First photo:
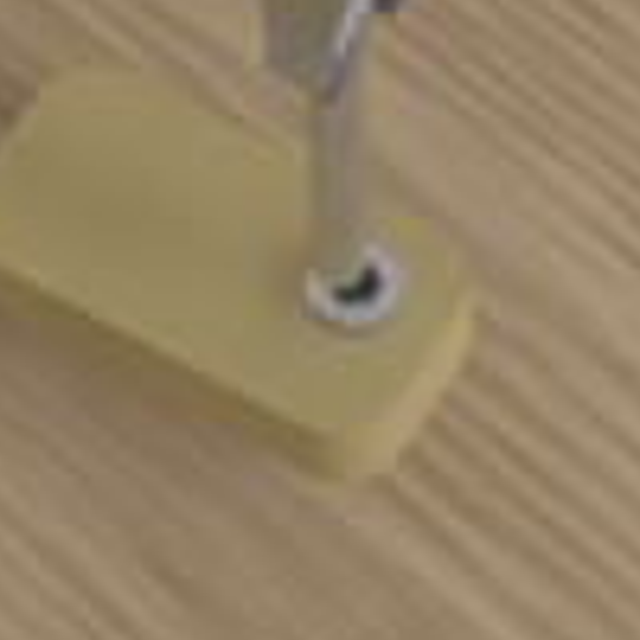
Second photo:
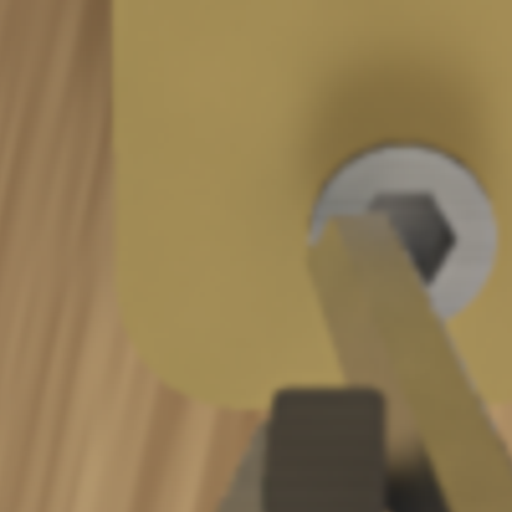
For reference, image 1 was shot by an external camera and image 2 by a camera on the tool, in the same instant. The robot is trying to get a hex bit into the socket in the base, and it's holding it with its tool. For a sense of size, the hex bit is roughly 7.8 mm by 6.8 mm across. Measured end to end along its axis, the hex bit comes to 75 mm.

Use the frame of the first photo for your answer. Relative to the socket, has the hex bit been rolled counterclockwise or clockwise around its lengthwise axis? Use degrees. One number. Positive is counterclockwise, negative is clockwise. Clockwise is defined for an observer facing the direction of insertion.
0

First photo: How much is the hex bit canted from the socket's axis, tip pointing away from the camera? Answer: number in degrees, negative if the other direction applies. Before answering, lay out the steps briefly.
If it were straight, the hex bit would be seen about 31° from end-on
It's seen about 33° from end-on
Its rear end leans 33 - 31 = 2° away from the camera, so its tip points towards the camera
Answer: -2

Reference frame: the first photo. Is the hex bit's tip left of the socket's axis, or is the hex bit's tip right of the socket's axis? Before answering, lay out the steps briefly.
Tip at (337, 269), socket at (356, 283)
Gap along the axis ≈ 9.1 mm
Pushed straight in, it lands at (340, 301)
Its miss has a component of 17.4 px left
Scale that way ≈ 6.93 px/mm
Offset = 17.4 / 6.93 = 2.5 mm
Answer: left

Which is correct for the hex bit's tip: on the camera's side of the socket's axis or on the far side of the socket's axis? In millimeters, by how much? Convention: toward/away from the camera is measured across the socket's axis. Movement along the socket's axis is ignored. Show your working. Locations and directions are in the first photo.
Tip at (337, 269), socket at (356, 283)
Gap along the axis ≈ 9.1 mm
Pushed straight in, it lands at (340, 301)
Its miss has a component of 16.2 px towards the camera
Scale that way ≈ 5.96 px/mm
Offset = 16.2 / 5.96 = 2.7 mm
Answer: camera's side, 2.7 mm

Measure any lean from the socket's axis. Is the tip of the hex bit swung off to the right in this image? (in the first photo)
No.

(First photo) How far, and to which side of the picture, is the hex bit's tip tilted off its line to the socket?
3° to the left
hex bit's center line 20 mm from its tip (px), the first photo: (337, 188)
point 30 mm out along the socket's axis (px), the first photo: (346, 171)
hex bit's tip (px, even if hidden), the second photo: (358, 258)
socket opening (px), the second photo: (403, 239)
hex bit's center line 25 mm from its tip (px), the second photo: (393, 343)
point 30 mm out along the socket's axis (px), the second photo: (422, 325)
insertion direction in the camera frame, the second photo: [-0.05, -0.11, 0.99]
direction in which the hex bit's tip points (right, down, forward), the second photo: [-0.11, -0.14, 0.98]
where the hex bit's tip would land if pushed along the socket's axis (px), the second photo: (355, 234)
